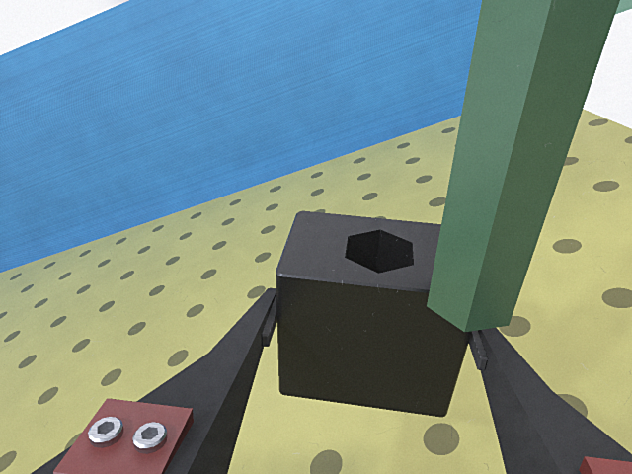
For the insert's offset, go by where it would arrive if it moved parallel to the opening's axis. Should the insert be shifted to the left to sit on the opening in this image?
Yes
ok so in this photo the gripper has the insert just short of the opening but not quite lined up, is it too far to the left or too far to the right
too far to the right
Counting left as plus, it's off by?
-27.5 mm
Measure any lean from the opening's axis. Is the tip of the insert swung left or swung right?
It's swung right.
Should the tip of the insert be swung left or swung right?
It should be swung left.
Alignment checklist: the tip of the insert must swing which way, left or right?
left
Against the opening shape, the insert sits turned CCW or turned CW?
CW
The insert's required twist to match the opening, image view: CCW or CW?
CCW
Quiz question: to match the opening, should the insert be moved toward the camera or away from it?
Away from it
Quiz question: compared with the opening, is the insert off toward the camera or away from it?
Toward it
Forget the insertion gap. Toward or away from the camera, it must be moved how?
Away from the camera
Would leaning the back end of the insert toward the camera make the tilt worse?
Yes
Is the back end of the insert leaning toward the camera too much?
Yes
